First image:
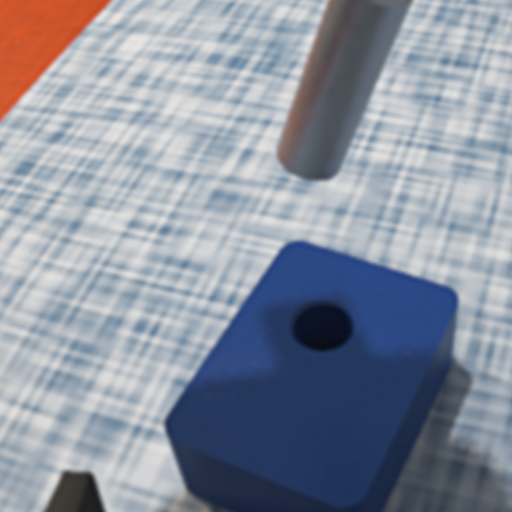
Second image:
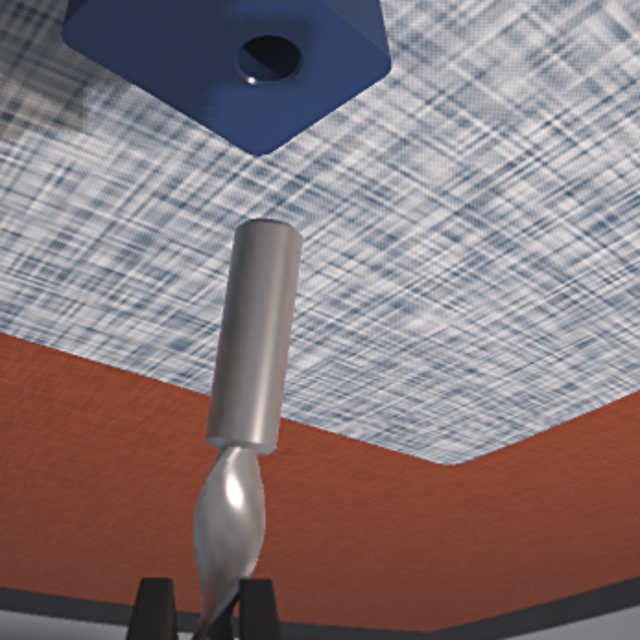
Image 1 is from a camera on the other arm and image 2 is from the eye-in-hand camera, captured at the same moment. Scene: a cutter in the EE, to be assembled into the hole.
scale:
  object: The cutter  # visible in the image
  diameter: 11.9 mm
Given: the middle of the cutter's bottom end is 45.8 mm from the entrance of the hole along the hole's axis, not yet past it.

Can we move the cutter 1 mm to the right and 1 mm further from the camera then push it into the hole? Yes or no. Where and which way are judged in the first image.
No. Tilt the cutter's back end 18° to the left and 4° further from the camera, pivoting on its leading end. Then make that move, and slide it straight in.
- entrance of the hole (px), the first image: [323, 325]
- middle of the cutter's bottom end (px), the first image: [307, 162]
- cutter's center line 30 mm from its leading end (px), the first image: [360, 23]
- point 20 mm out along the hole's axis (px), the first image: [319, 259]
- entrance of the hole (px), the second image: [268, 61]
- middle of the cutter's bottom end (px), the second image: [269, 228]
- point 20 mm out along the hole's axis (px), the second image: [270, 128]
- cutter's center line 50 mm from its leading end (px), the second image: [230, 517]
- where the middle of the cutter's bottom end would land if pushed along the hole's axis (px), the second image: [265, 56]
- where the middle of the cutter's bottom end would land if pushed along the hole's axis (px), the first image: [318, 328]
